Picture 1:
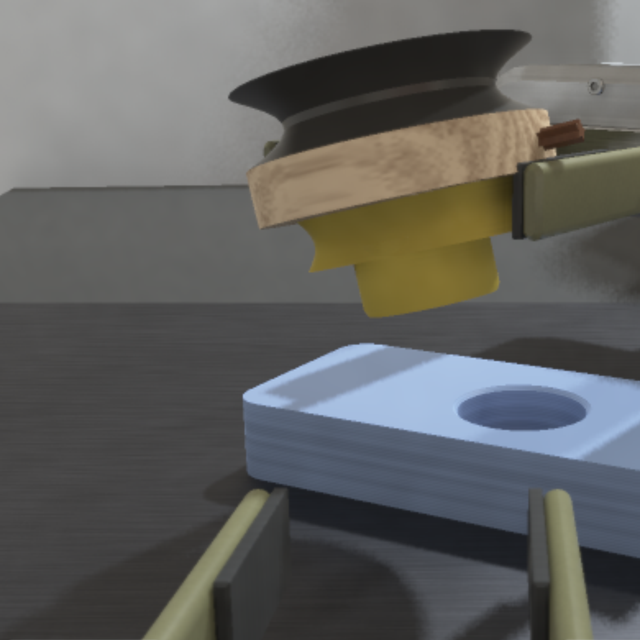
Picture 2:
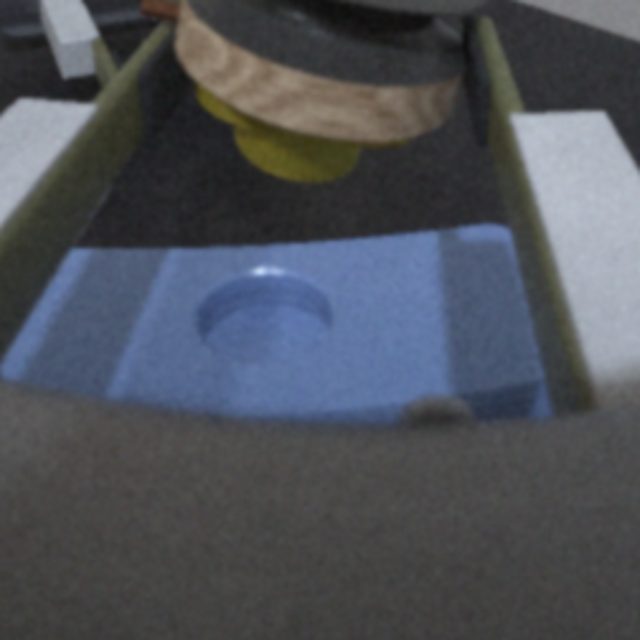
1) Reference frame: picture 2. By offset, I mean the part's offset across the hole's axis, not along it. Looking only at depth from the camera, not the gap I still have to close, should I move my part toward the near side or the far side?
Toward the near side.
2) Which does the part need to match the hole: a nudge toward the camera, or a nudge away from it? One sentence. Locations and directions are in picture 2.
It needs a nudge toward the camera.
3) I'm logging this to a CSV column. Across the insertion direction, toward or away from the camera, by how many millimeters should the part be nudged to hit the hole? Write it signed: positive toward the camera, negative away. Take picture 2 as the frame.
22
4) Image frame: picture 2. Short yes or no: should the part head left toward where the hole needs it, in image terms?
Yes
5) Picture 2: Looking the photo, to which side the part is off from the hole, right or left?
Right
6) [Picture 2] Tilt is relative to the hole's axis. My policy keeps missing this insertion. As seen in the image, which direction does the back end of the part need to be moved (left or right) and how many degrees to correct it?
Left, 15 degrees
